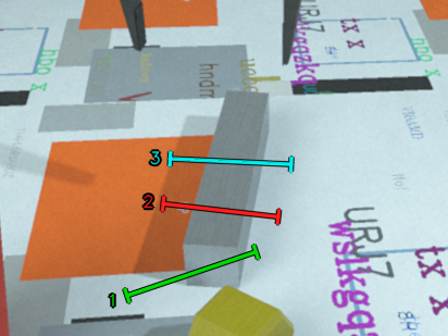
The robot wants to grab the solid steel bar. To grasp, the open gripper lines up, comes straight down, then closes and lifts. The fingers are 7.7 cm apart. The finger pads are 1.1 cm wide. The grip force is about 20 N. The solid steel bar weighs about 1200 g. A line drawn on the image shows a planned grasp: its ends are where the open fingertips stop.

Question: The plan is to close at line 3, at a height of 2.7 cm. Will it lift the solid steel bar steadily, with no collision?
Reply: Yes
